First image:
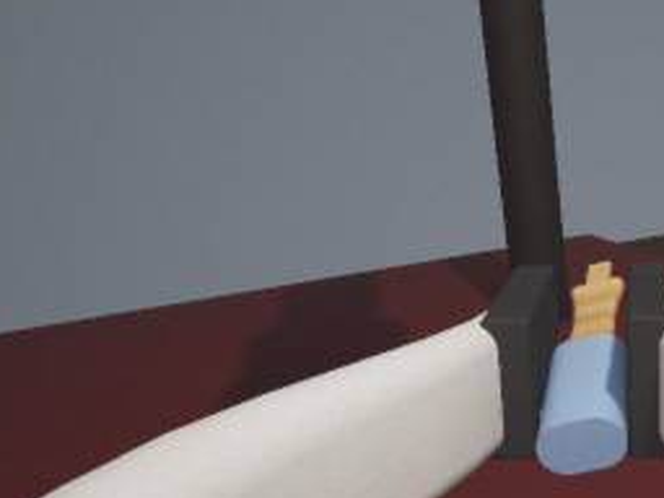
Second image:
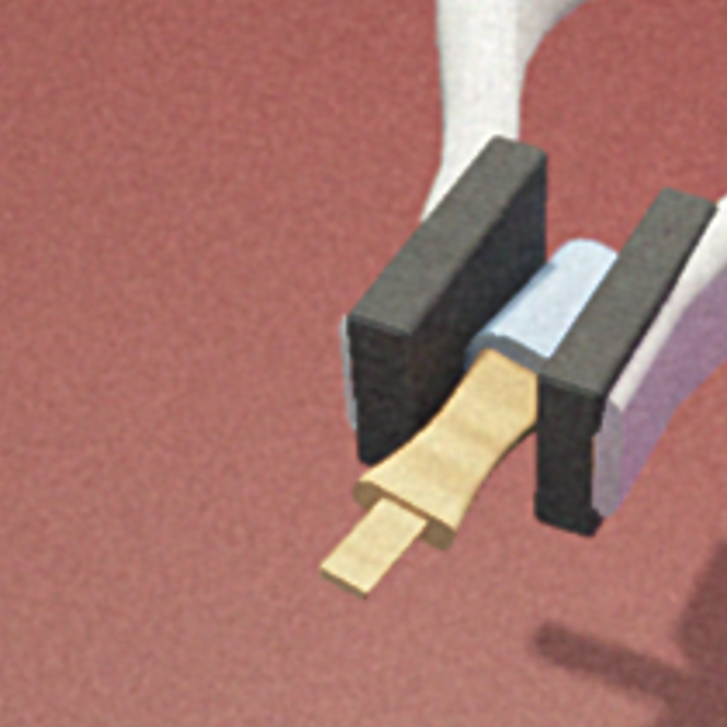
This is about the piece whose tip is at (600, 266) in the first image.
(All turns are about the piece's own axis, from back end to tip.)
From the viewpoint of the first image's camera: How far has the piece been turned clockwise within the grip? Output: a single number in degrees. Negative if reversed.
-14

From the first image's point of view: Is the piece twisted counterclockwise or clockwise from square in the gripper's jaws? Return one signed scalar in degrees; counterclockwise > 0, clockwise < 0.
14

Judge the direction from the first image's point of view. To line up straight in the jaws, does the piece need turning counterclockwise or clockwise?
Clockwise

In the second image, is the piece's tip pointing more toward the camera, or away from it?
Toward

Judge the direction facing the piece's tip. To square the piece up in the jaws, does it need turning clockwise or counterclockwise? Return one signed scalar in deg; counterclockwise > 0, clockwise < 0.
14
